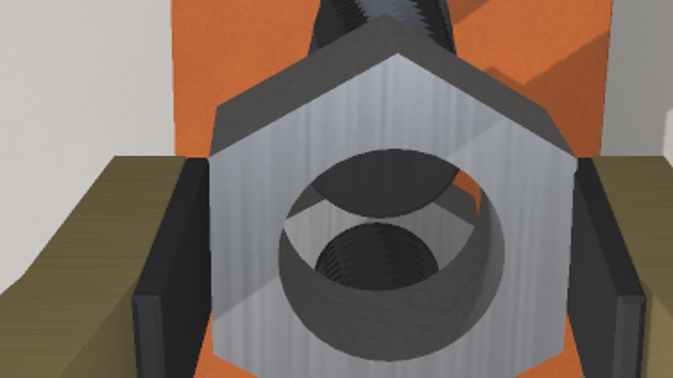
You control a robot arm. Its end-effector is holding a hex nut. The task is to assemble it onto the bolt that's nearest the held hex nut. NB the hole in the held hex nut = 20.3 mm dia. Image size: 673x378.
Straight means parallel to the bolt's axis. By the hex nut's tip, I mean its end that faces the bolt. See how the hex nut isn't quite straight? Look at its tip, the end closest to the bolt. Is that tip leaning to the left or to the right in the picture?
Left
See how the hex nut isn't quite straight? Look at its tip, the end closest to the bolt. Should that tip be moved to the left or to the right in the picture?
Right
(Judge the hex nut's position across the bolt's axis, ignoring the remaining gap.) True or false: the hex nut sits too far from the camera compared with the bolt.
True
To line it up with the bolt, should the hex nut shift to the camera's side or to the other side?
the camera's side
